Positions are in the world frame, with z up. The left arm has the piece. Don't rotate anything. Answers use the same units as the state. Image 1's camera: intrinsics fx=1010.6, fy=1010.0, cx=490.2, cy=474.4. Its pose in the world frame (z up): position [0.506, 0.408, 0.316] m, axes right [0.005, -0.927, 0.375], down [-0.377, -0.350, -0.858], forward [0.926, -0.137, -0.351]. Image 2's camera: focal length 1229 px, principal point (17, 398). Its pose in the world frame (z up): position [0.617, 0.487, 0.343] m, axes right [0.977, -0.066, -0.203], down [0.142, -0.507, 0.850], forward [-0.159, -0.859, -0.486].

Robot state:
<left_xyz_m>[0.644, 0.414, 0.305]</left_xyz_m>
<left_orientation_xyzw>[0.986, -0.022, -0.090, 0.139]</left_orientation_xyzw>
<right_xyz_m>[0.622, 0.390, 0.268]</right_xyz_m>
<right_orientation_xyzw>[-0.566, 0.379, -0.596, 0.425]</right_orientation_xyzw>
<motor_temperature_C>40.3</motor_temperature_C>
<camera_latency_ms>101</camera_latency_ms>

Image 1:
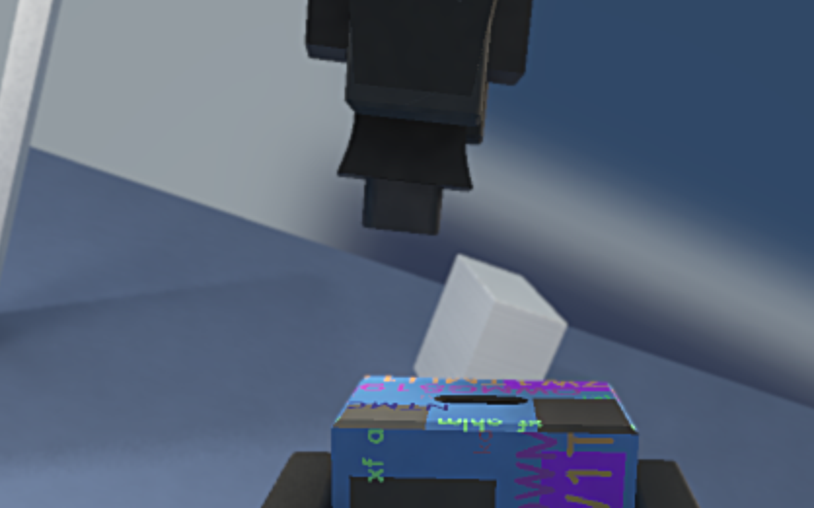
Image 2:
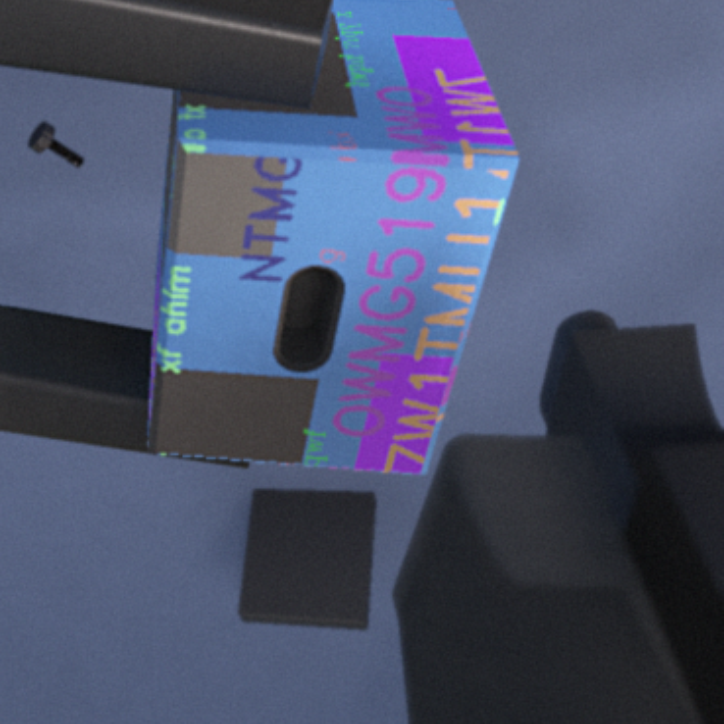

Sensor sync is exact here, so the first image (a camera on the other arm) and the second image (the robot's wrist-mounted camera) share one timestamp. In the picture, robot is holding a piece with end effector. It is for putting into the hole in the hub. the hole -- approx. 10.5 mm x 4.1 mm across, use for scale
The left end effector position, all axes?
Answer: [0.644, 0.414, 0.305]
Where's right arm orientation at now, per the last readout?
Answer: [-0.566, 0.379, -0.596, 0.425]
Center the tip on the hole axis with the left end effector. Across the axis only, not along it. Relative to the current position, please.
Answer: [-0.015, -0.010, 0.005]
